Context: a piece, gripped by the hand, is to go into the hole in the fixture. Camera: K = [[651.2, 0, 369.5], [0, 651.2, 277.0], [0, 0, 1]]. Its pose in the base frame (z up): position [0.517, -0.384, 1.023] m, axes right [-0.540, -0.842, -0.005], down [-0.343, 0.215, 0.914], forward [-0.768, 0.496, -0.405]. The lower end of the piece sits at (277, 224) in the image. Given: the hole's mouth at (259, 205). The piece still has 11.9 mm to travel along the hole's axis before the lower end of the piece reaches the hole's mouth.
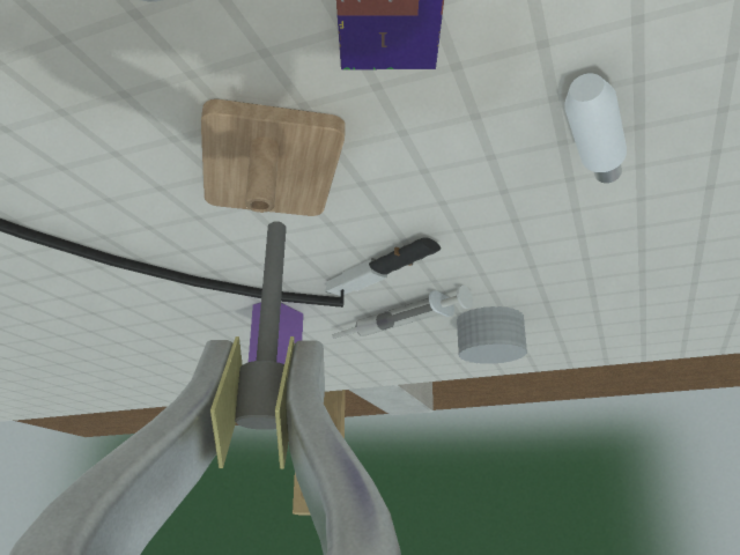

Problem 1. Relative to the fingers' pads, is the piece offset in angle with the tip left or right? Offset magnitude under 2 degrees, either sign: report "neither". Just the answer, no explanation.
neither

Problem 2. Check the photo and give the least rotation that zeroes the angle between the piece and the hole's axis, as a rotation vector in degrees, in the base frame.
[-2, -3, 0]

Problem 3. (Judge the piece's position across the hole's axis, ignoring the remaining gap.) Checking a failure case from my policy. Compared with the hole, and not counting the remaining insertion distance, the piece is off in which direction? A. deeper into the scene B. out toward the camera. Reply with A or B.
B

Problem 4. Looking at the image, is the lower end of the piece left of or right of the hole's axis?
right

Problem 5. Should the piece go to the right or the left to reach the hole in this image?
The left

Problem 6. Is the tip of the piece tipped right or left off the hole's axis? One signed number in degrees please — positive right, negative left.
0

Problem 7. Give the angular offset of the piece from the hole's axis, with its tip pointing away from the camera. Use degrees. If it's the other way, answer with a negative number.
+3

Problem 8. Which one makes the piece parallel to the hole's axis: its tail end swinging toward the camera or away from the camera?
away

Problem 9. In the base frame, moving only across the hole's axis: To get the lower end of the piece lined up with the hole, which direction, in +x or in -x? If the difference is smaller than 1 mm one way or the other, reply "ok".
-x

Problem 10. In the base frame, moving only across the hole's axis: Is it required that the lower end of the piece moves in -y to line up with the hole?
no

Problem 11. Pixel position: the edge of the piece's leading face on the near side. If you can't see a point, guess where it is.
(277, 221)

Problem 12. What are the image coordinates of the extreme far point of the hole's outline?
(259, 210)

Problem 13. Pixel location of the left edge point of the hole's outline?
(250, 205)

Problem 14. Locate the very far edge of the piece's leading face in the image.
(276, 227)

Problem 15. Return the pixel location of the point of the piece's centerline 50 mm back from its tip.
(264, 382)

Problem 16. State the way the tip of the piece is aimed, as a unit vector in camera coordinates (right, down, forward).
[0.00, -0.89, 0.45]

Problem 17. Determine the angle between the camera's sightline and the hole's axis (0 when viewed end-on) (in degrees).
60 degrees

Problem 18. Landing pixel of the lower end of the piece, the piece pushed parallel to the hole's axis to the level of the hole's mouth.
(279, 190)

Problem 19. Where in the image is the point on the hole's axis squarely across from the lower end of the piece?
(257, 238)
